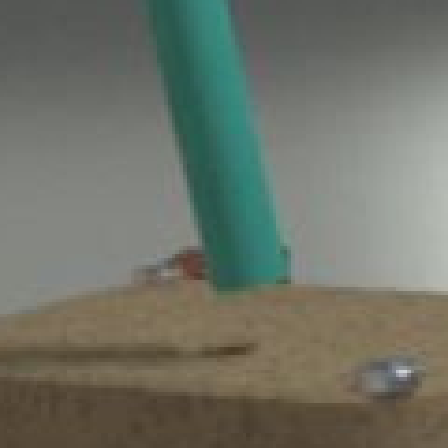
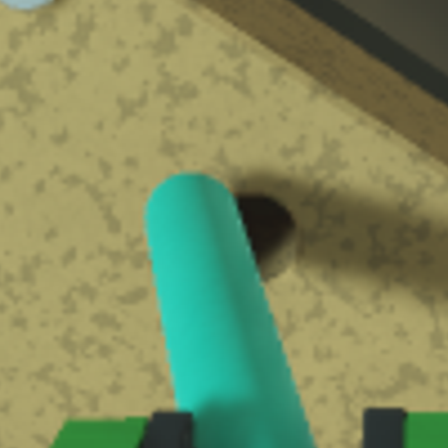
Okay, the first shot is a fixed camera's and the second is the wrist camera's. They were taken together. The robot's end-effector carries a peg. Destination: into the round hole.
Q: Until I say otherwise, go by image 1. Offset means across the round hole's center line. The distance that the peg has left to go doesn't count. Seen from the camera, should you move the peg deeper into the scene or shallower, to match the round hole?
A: Deeper

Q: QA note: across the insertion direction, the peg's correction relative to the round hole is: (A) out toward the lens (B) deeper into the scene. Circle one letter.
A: B

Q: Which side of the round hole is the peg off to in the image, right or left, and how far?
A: Right, 4 mm

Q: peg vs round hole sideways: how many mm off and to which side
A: 4 mm, right

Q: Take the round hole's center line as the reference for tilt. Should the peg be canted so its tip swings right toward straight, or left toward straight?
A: Left

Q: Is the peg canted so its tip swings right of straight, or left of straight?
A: Right
